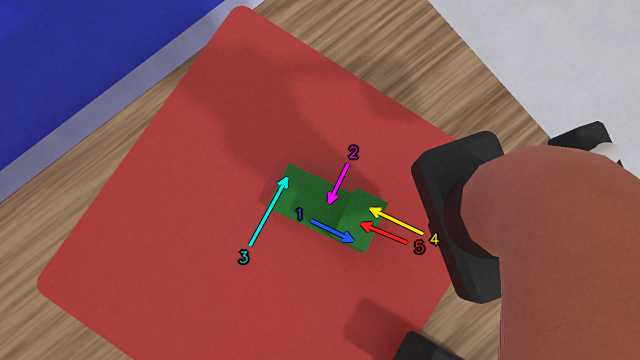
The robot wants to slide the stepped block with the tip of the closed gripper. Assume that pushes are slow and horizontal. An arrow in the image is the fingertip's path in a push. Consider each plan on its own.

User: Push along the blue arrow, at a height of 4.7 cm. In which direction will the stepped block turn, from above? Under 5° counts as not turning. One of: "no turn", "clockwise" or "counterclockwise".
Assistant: counterclockwise

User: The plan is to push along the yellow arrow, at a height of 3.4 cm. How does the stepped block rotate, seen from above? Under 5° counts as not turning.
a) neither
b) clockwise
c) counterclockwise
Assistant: c

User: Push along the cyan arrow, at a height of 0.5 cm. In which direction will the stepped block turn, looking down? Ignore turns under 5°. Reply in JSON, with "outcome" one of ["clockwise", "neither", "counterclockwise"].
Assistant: {"outcome": "clockwise"}
